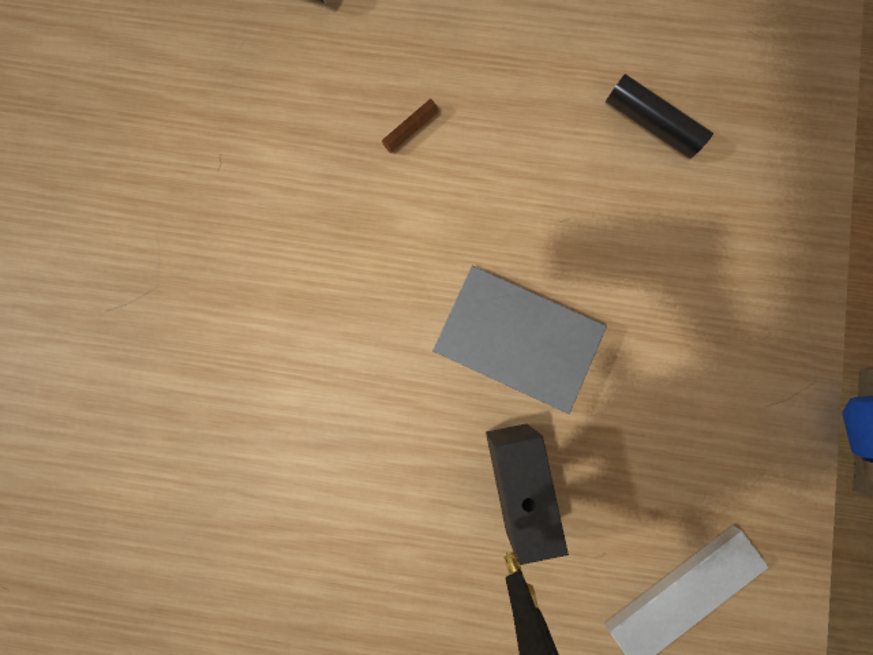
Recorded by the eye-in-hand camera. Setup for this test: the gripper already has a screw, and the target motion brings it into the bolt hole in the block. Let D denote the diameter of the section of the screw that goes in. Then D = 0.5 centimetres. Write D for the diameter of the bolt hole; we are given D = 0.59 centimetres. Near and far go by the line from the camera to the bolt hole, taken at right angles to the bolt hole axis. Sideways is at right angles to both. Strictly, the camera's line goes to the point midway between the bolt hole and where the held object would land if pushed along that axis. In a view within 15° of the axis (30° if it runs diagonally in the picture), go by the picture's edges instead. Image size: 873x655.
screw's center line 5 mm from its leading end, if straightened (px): (513, 565)
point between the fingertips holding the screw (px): (524, 596)
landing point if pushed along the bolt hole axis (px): (501, 533)
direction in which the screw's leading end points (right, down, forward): [0.00, 0.00, 1.00]
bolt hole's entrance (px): (528, 505)
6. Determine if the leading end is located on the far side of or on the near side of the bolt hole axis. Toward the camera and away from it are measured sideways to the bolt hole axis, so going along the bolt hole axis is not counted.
far side
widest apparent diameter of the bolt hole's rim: 14 px
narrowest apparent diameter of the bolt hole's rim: 13 px
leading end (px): (510, 557)
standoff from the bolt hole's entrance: 19.6 mm
